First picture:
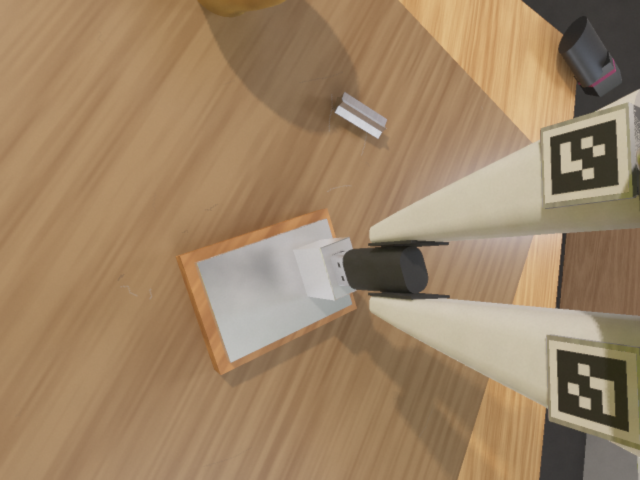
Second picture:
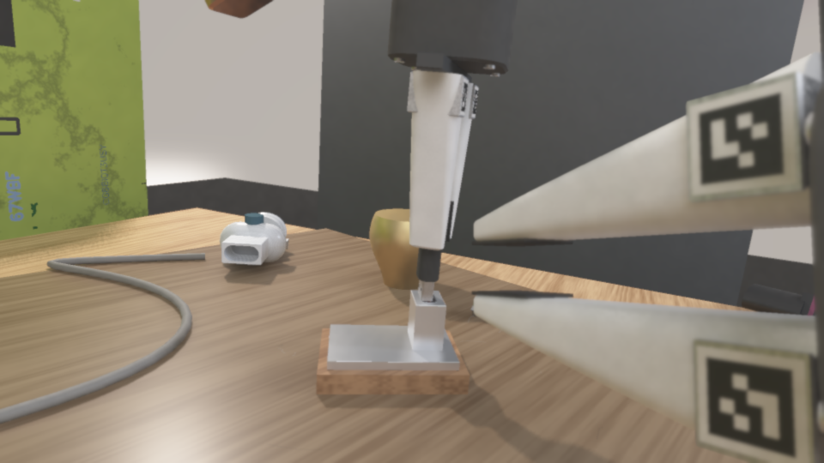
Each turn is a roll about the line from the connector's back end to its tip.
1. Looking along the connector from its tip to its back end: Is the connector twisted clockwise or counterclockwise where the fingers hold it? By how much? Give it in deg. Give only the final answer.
Clockwise, 20 degrees
